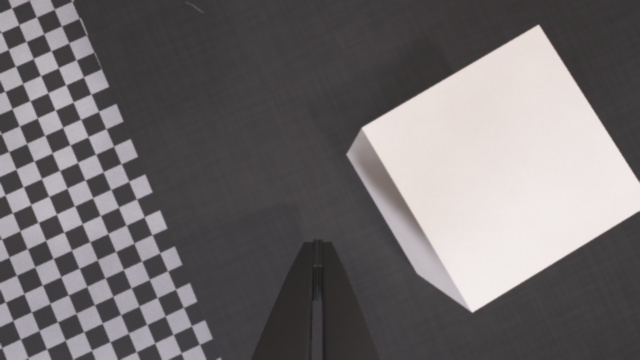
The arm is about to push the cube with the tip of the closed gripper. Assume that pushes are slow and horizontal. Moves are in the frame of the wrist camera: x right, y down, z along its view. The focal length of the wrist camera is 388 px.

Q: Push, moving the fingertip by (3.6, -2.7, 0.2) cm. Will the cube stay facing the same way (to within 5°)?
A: No.

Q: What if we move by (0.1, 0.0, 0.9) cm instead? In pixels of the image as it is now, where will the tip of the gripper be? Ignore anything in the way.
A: (319, 251)

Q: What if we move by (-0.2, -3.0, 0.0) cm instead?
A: (311, 170)

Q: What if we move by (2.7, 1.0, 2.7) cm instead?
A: (383, 267)
